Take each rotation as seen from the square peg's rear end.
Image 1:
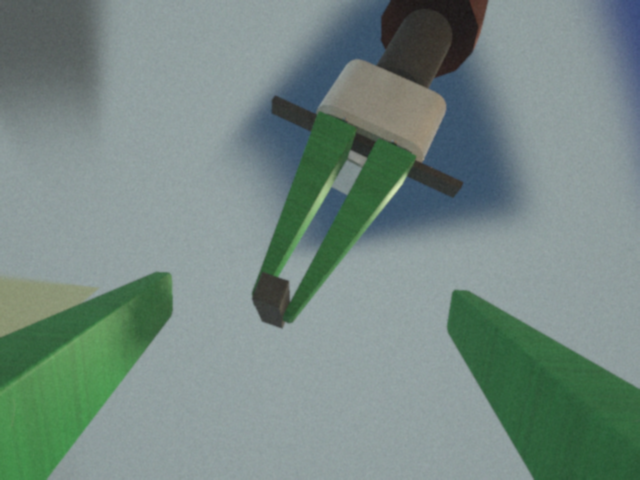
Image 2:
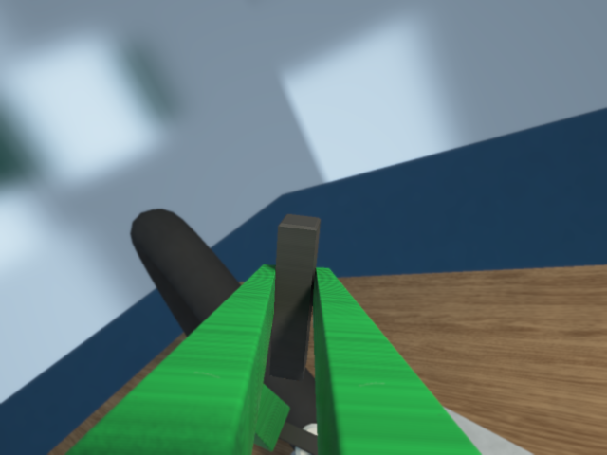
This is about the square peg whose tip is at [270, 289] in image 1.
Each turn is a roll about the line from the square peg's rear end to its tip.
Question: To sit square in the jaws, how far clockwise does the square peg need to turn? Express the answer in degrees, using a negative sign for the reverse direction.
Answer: -8
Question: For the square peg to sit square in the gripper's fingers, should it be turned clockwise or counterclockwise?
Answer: counterclockwise
